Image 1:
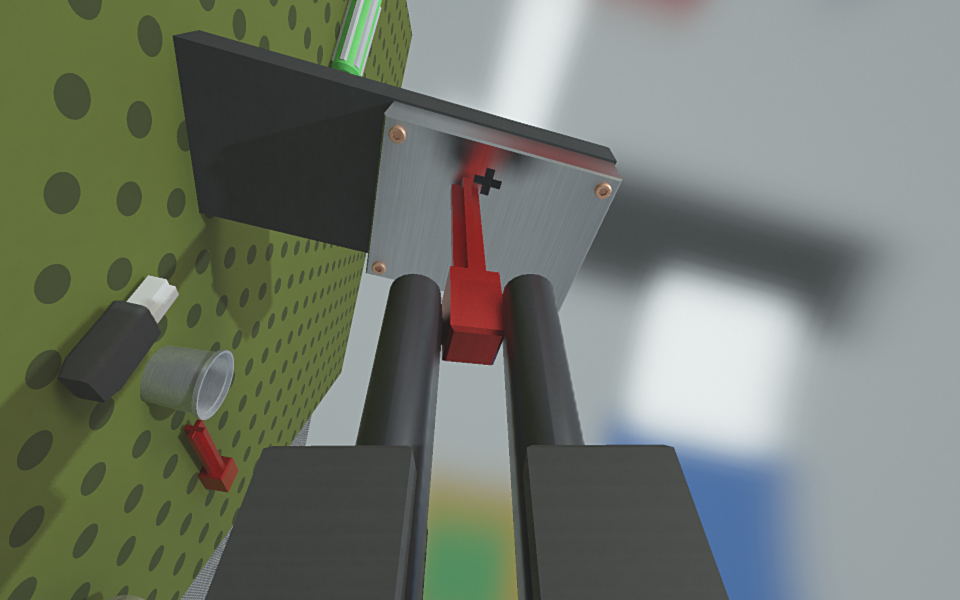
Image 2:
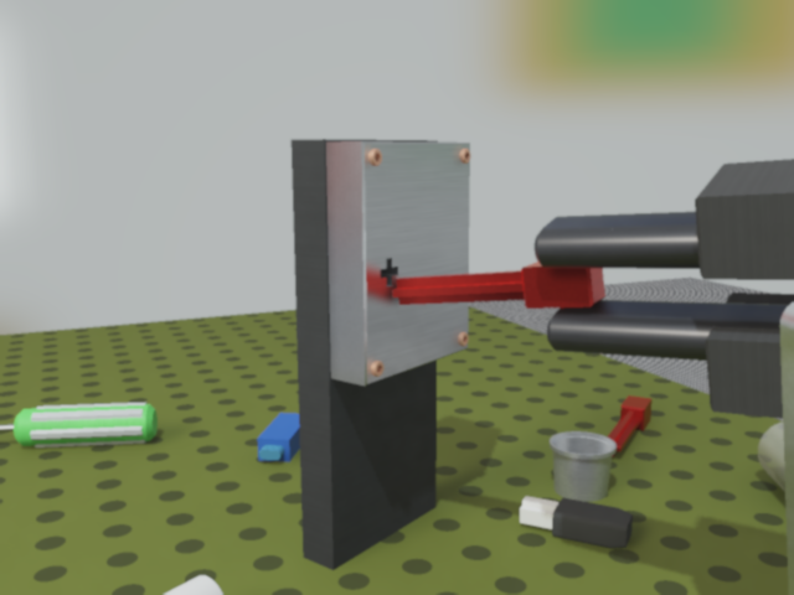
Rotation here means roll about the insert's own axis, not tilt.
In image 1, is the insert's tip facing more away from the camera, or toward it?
away
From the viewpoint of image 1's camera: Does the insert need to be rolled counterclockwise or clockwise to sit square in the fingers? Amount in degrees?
12° counterclockwise
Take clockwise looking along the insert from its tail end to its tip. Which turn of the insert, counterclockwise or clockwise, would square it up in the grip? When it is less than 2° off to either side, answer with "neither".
counterclockwise
